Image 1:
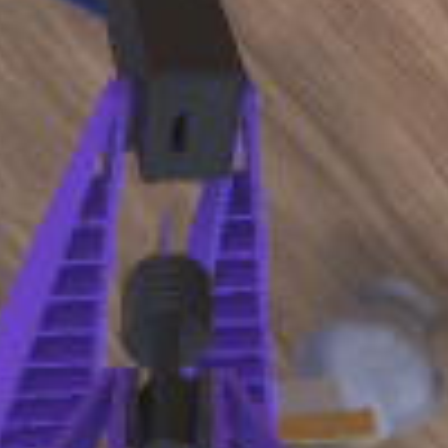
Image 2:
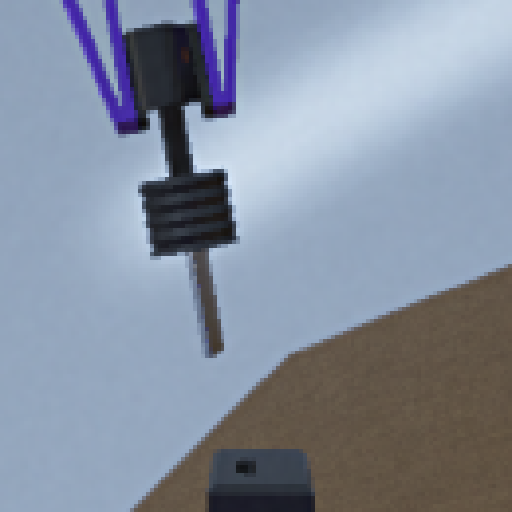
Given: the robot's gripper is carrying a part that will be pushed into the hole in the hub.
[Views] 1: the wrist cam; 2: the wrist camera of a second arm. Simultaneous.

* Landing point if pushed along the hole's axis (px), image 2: [214, 469]
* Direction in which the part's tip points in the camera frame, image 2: [0.16, 0.93, 0.34]
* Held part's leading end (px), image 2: [213, 354]
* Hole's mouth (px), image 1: [180, 134]
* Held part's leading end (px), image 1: [167, 215]
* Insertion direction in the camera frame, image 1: [-0.17, -0.76, 0.62]
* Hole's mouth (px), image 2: [245, 466]
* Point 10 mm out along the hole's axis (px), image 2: [246, 400]
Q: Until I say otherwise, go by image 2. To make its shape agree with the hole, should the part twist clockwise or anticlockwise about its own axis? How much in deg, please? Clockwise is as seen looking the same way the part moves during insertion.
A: Hard to tell from this view: somewhere between 2 degrees clockwise and 27 degrees anticlockwise. I'd look again from closer, or from another side.
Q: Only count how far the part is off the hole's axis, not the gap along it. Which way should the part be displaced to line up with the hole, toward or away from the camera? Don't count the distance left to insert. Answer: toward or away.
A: away
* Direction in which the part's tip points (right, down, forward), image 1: [0.00, -0.77, 0.64]
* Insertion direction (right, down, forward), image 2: [-0.01, 0.94, 0.33]
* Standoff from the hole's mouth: 17.1 mm
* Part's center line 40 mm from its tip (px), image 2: [165, 79]
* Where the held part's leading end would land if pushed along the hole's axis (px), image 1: [150, 145]
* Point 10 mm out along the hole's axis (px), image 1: [190, 174]
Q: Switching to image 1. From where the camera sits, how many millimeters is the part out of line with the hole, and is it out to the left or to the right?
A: 5.0 mm, to the left
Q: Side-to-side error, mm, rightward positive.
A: -5.0 mm
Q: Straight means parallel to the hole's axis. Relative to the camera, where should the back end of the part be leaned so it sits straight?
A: Away from the camera
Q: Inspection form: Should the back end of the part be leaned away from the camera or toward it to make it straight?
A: The back end should be leaned 2° away from the camera.
